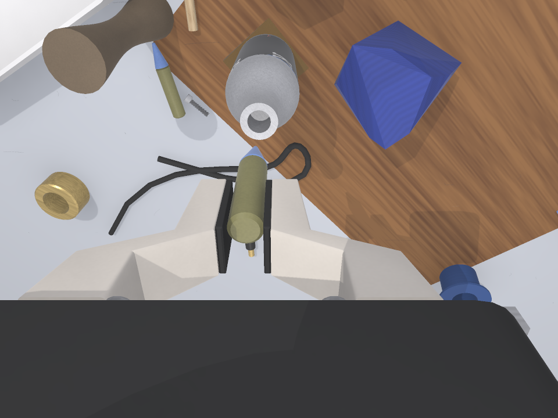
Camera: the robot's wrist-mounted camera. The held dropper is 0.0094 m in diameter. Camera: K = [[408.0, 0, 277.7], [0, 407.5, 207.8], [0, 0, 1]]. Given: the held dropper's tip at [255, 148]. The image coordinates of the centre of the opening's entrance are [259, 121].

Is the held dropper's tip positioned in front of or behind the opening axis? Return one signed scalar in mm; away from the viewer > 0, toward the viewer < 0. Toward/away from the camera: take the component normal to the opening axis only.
0.1

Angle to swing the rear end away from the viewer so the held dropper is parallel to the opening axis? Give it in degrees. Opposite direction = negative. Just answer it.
0.0
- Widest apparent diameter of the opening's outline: 23 px
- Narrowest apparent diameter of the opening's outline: 22 px
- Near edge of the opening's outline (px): [260, 110]
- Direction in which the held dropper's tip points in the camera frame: [0.00, -0.51, 0.86]
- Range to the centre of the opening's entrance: 17.7 cm
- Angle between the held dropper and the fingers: 0.0°
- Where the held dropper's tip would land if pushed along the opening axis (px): [258, 122]
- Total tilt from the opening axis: 0.0°
